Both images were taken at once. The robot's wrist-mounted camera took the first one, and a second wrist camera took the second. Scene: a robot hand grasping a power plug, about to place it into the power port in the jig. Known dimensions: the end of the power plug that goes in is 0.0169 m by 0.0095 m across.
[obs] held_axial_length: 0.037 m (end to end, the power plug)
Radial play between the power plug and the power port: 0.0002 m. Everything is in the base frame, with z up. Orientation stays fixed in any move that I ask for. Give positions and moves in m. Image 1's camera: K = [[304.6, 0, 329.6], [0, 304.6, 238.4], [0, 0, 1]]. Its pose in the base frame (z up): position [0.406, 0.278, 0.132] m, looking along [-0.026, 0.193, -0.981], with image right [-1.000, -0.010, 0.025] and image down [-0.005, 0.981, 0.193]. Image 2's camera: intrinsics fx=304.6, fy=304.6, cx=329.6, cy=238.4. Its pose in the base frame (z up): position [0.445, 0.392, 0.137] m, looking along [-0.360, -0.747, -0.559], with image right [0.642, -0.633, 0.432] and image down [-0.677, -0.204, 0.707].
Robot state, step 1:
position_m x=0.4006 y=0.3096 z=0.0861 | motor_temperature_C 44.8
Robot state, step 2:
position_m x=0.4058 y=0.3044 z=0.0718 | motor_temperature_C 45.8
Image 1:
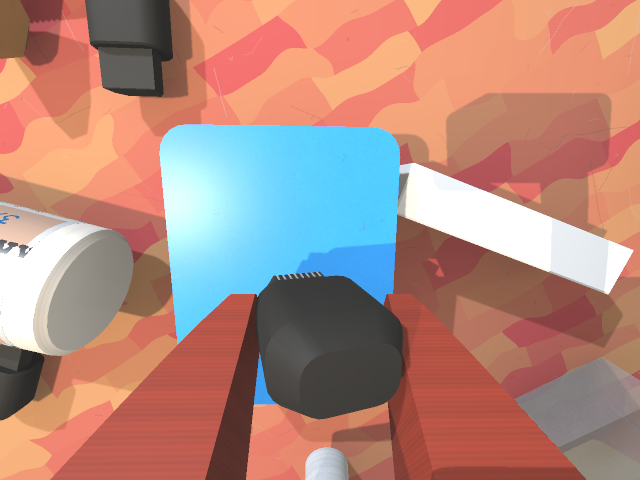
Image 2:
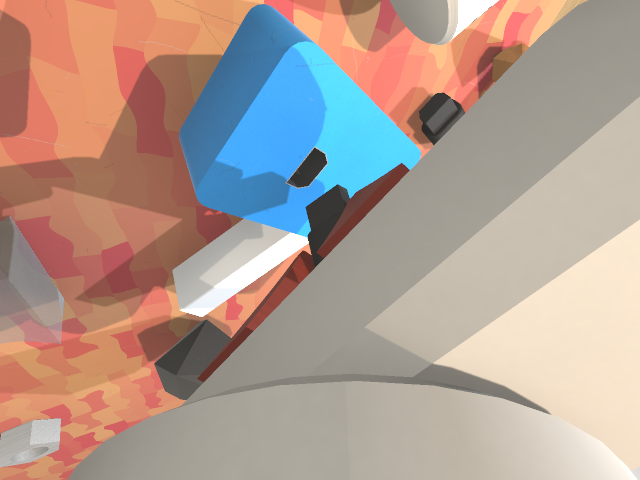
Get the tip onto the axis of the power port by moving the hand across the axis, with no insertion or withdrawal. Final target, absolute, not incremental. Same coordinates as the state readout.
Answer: x=0.4089 y=0.3125 z=0.0718
